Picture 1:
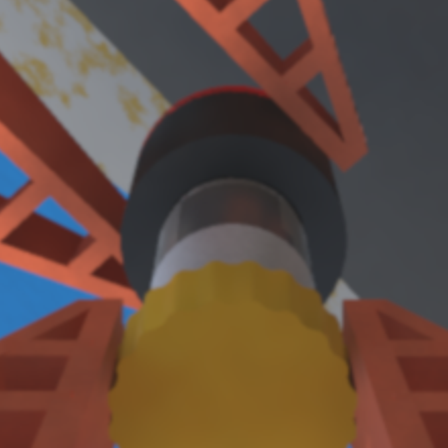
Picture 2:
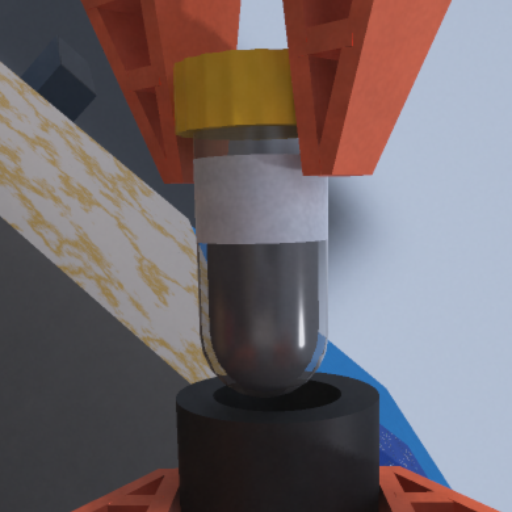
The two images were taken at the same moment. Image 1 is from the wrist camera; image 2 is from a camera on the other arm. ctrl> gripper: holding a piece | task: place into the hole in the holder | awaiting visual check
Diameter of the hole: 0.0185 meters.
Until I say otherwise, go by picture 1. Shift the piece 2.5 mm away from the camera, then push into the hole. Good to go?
Yes. It's already straight, so go ahead.
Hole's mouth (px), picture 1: (233, 243)
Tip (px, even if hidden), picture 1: (232, 225)
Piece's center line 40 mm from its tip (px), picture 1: (232, 390)
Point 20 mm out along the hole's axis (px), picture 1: (233, 314)
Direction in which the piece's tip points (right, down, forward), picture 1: [0.01, -0.23, 0.97]
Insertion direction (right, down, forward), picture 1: [0.01, -0.23, 0.97]
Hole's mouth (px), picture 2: (277, 393)
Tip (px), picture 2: (265, 394)
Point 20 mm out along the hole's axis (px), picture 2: (274, 254)
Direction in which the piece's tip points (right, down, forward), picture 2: [0.02, 0.99, 0.16]
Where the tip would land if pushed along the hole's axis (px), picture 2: (265, 397)
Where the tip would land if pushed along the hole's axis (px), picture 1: (232, 224)
